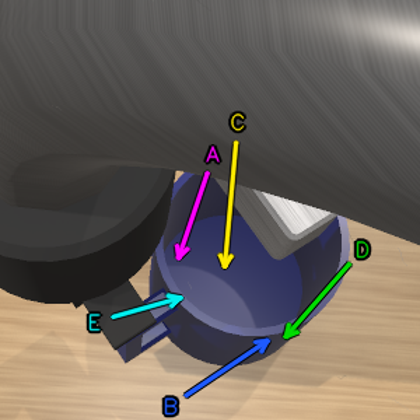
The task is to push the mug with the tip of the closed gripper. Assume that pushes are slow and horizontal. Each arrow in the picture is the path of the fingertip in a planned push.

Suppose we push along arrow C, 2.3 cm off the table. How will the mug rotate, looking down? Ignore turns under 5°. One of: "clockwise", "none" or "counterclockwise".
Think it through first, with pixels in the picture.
The push goes from [236, 142] to [224, 266].
In the picture, it goes mostly down.
The center of mass is at [227, 275]. Projected to the push's height, it's at [223, 284].
The push's line passes through the center of mass.
Pushing down, through the center of mass, slides it with almost no turn.
Answer: none
